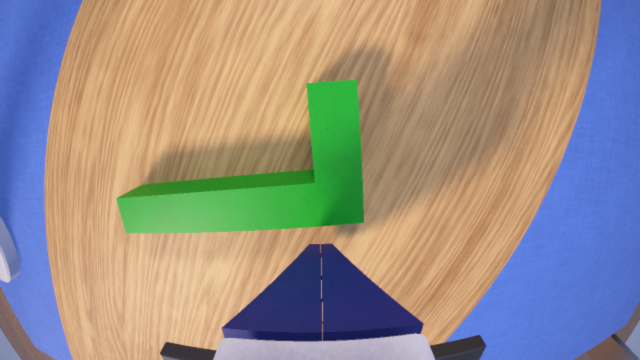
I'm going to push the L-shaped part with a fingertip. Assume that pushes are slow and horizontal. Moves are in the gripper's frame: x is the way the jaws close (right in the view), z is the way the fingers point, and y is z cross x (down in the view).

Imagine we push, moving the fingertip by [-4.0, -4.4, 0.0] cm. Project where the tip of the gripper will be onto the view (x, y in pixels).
[231, 174]

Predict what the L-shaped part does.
It slides along with almost no turn.
